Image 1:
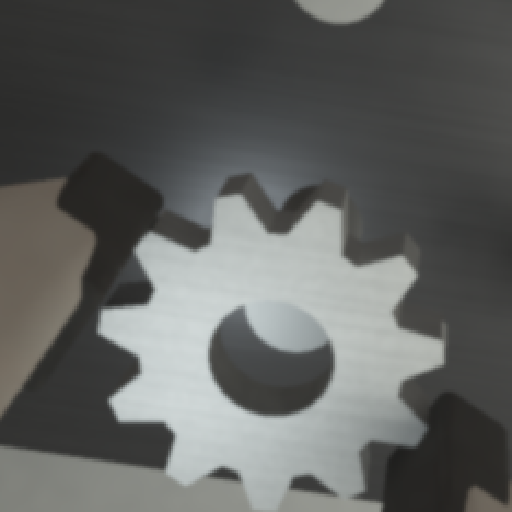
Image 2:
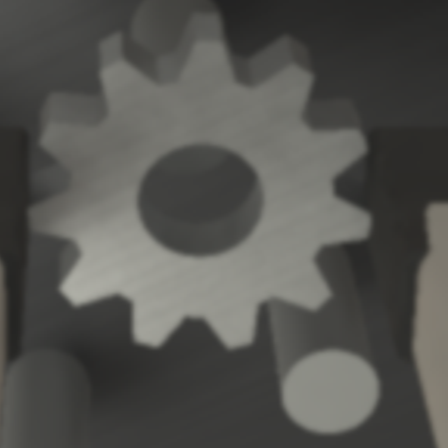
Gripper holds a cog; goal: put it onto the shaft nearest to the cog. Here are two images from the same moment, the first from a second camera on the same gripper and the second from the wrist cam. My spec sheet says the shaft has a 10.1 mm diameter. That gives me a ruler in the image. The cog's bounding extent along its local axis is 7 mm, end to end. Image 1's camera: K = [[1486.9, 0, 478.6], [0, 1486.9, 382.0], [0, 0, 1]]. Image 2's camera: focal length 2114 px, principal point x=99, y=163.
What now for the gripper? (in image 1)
It's lined up and straight, so guide it straight on.
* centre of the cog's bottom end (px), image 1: x=280, y=331
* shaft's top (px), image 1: x=294, y=306
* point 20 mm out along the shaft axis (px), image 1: x=269, y=384
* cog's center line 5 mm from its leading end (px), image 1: x=274, y=350
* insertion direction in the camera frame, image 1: [0.00, -0.40, 0.92]
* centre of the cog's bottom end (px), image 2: x=197, y=168
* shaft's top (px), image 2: x=186, y=129
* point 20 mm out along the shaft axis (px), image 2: x=194, y=217
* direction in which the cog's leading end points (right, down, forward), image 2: [0.00, -0.42, 0.91]
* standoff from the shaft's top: 8.6 mm
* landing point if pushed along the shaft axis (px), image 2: x=193, y=132
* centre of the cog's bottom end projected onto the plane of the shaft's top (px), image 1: x=290, y=300

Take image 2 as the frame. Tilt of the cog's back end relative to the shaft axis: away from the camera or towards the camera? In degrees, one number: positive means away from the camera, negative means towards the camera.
0.0
